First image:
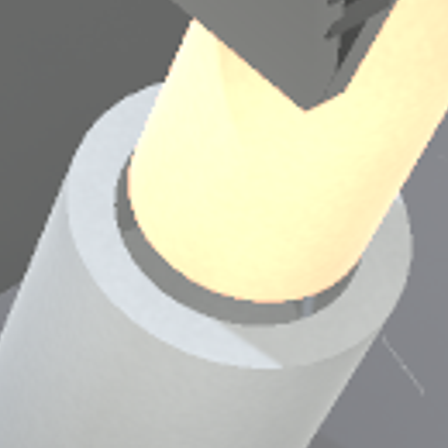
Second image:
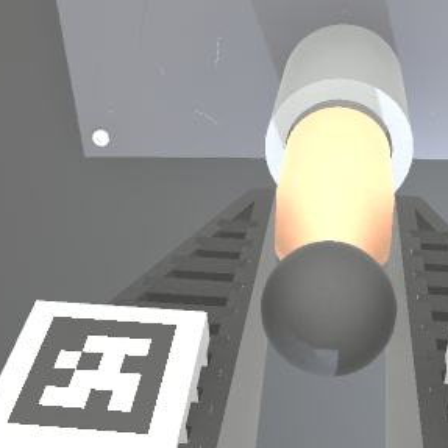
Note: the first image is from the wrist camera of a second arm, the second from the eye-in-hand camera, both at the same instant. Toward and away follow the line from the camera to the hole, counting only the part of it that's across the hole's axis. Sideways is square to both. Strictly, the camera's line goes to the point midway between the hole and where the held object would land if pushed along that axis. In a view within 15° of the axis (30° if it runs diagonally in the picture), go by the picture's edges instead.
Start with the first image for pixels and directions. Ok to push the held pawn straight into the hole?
Yes. It's lined up and straight, so guide it straight in.
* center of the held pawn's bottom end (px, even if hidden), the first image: [247, 200]
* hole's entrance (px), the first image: [239, 218]
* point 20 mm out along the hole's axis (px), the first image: [316, 67]
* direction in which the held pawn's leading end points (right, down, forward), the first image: [-0.07, 0.48, 0.87]
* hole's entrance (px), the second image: [338, 150]
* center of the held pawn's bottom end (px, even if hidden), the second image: [337, 155]
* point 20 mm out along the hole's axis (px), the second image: [335, 199]
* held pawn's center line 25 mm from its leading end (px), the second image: [333, 221]
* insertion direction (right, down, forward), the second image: [0.09, -0.50, 0.86]
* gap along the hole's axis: 2.2 mm
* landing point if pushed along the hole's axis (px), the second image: [337, 151]
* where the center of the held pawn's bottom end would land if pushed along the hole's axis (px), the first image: [239, 216]
